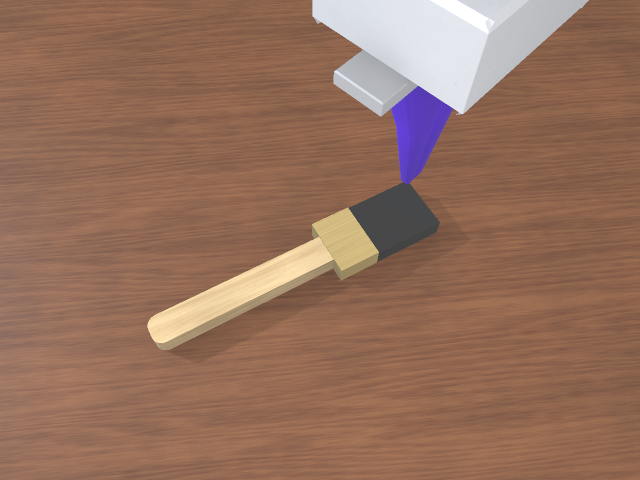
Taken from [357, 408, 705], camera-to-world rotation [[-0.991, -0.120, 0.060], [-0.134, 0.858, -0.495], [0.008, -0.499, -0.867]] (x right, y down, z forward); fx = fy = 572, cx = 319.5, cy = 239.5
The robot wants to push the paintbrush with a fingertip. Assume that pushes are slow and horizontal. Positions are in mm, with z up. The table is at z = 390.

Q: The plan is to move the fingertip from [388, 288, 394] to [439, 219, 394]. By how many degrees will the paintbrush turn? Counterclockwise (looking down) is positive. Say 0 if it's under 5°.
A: -42
